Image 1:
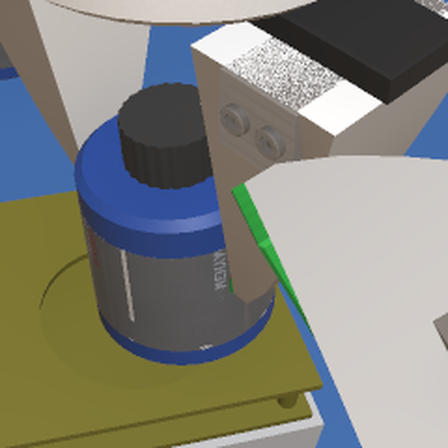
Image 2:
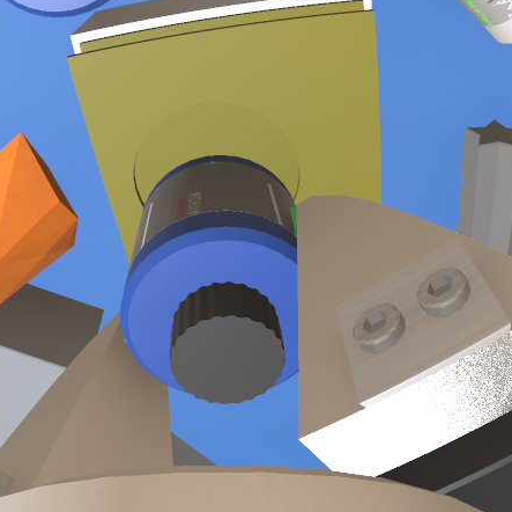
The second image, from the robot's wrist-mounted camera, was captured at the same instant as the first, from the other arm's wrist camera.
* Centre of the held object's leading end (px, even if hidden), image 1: [186, 299]
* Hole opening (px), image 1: [131, 313]
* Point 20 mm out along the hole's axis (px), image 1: [136, 261]
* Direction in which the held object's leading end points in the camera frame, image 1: [0.18, 0.66, 0.73]
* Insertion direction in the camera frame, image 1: [0.03, 0.64, 0.77]
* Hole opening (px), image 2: [216, 179]
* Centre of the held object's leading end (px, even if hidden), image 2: [219, 227]
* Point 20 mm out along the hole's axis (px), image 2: [213, 218]
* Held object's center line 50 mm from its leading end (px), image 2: [225, 330]
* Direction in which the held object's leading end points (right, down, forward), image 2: [-0.05, -0.44, 0.90]
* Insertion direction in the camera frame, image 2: [0.01, -0.57, 0.82]
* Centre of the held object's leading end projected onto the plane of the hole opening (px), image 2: [220, 221]
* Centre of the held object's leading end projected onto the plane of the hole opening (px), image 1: [184, 308]
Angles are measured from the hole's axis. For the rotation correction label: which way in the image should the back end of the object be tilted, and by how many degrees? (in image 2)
Left, 3°
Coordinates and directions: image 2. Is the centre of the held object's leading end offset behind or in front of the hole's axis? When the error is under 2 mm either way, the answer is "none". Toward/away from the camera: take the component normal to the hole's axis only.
Behind
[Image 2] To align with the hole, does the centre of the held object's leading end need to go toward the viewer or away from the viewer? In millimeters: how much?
Toward, 14.2 mm
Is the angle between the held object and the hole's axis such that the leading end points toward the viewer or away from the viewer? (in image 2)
Away
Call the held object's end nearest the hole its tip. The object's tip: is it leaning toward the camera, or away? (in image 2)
away
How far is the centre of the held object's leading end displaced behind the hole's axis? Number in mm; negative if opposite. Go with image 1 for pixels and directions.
4.2
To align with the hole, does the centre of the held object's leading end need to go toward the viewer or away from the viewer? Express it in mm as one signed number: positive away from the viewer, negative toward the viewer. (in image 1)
-4.2
